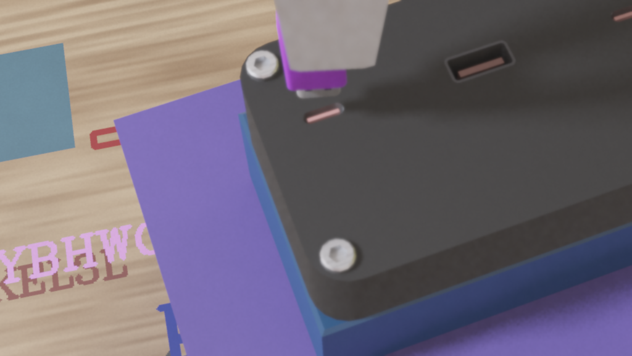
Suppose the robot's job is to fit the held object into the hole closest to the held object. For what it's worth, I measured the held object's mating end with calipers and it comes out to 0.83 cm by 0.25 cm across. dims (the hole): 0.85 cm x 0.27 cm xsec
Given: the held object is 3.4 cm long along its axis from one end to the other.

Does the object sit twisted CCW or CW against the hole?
It sits twisted 17.4° CW.
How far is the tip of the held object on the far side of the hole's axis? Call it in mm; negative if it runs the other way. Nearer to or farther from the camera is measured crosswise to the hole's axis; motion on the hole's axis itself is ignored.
0
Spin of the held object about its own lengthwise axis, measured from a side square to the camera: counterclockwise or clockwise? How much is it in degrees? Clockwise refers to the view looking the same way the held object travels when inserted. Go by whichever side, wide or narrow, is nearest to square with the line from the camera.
3.5 deg clockwise
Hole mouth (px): (323, 113)
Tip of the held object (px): (318, 91)
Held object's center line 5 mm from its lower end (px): (317, 79)
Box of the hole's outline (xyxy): [302, 103, 343, 123]
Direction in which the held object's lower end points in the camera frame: [0.06, 0.40, 0.91]
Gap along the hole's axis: 9 mm
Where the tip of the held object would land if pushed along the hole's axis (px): (319, 114)
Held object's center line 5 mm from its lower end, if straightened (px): (318, 78)
